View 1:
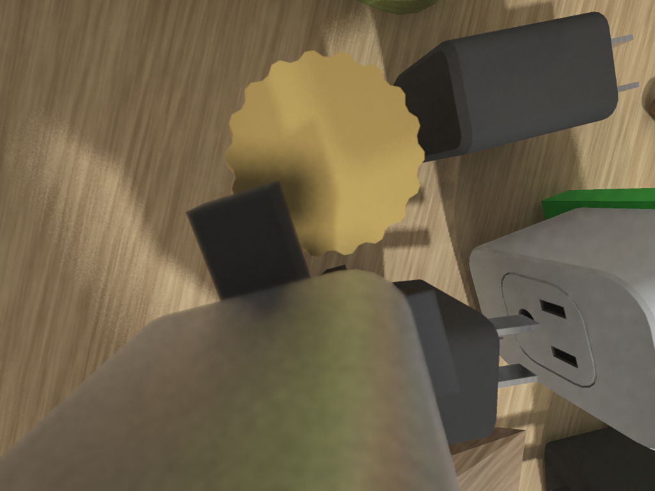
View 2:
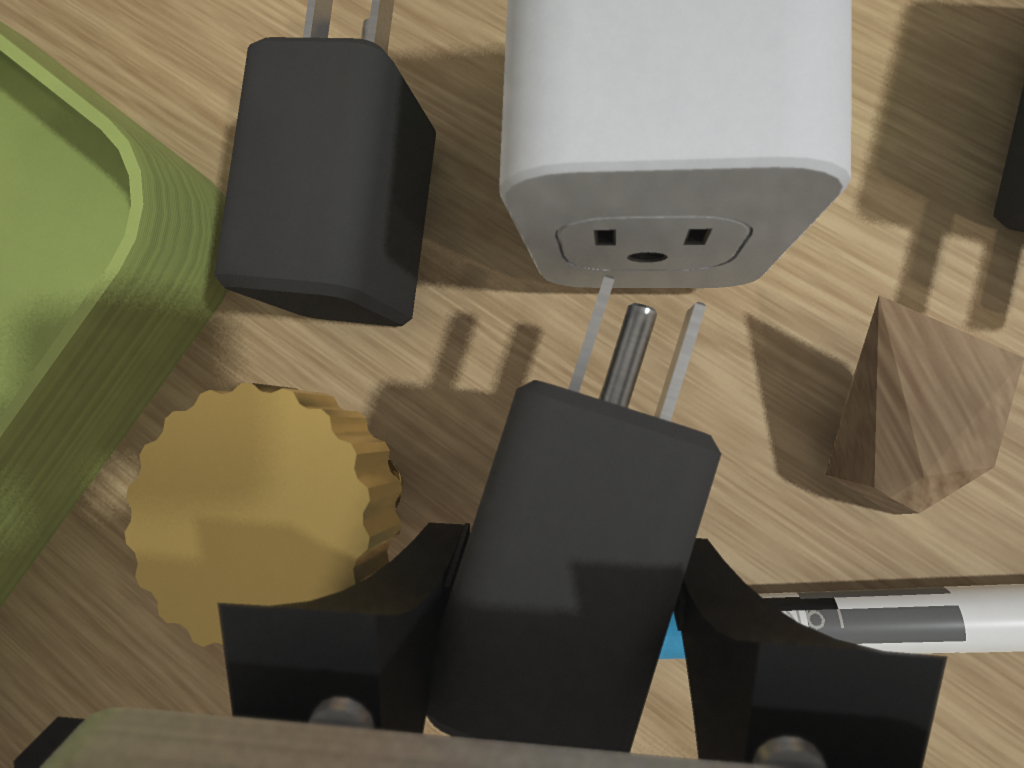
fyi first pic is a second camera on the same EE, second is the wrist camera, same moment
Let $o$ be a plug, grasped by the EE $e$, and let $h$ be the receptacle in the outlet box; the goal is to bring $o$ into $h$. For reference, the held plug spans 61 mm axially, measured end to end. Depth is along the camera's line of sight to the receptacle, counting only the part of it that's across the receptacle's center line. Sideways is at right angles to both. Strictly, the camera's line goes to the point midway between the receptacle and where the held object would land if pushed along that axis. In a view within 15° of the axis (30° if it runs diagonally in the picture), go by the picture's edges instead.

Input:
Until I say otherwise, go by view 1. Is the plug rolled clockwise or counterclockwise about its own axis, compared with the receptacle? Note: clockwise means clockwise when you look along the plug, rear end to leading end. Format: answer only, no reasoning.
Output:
clockwise
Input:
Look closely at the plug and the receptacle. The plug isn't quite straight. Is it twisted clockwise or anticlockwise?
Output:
clockwise
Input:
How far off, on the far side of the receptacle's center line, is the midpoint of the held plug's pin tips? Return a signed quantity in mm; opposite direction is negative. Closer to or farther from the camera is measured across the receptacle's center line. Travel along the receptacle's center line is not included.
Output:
0
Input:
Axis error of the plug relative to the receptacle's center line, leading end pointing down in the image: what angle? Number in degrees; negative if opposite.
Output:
13
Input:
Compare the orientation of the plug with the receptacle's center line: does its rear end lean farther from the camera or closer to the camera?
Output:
closer
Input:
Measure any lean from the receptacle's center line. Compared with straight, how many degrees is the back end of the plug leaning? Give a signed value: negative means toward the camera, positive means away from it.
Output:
-9°
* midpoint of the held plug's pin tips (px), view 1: [516, 338]
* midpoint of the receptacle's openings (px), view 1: [542, 326]
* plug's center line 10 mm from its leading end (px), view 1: [480, 343]
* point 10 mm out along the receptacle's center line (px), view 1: [508, 341]
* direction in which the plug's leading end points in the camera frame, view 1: [0.97, -0.07, 0.21]
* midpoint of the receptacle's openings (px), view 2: [648, 247]
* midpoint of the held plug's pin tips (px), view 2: [648, 300]
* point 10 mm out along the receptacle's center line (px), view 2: [647, 313]
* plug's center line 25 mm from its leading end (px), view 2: [597, 461]
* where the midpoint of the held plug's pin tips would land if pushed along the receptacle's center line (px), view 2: [649, 247]
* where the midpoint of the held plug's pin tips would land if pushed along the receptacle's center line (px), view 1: [543, 326]
